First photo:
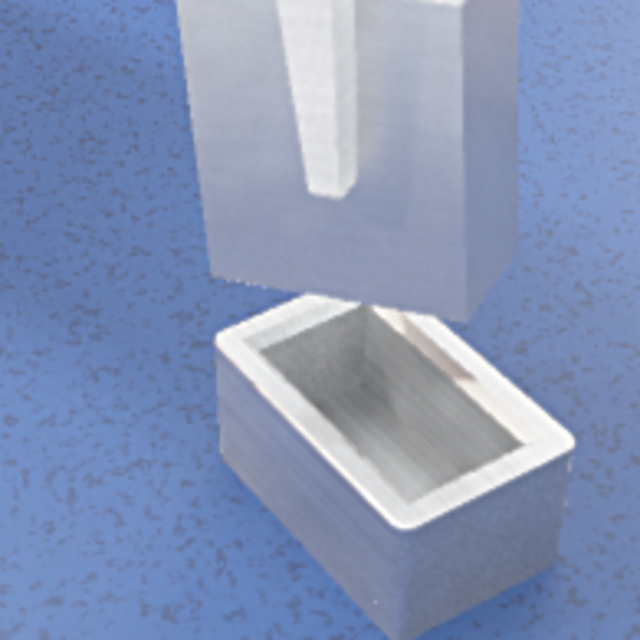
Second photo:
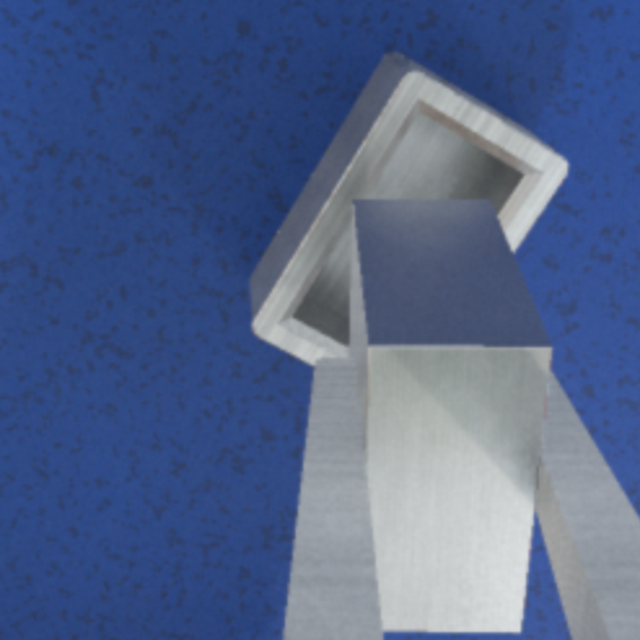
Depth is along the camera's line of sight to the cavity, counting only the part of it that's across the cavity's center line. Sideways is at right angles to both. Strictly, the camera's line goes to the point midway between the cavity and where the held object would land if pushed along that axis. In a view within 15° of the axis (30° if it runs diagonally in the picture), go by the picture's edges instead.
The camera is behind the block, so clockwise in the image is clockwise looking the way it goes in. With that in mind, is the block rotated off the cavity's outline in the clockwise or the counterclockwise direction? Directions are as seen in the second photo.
It's rotated off in the counterclockwise direction.
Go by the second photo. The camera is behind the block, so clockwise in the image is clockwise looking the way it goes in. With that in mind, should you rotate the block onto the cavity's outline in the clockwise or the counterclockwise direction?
Rotate it in the clockwise direction.
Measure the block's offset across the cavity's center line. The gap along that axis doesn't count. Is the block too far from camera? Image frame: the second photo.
Yes
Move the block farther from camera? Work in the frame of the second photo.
No
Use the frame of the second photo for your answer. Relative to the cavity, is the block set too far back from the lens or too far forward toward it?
Too far back from the lens, 4.1 mm.
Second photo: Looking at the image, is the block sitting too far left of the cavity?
Yes
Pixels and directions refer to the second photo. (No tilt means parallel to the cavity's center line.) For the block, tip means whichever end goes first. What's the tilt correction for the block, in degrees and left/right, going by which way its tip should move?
6° left
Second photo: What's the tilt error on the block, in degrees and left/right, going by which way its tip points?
6° right
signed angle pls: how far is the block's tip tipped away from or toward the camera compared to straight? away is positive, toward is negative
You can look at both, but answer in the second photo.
-4°
